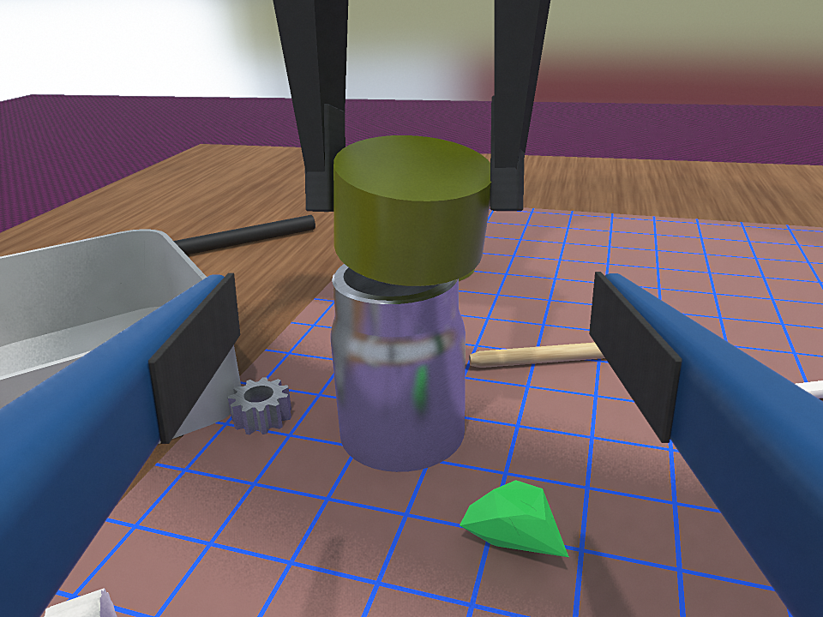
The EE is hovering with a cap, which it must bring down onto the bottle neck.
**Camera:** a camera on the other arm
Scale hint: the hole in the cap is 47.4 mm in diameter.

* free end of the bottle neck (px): (395, 273)
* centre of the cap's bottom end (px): (408, 245)
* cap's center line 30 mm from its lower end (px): (414, 165)
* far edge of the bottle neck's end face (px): (394, 250)
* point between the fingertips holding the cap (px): (413, 210)
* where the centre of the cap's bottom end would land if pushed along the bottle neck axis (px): (409, 275)
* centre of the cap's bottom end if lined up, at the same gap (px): (393, 243)

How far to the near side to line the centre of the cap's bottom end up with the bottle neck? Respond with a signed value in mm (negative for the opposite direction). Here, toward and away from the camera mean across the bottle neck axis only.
-2.2

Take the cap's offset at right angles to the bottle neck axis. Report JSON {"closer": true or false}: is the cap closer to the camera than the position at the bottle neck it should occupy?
{"closer": true}

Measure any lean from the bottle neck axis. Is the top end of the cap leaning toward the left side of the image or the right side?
Right side

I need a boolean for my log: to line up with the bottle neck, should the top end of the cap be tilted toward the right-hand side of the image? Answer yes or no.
no

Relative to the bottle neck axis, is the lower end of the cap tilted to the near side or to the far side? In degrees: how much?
far side, 8°

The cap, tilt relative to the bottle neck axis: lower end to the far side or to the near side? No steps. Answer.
far side
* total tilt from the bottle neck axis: 10°
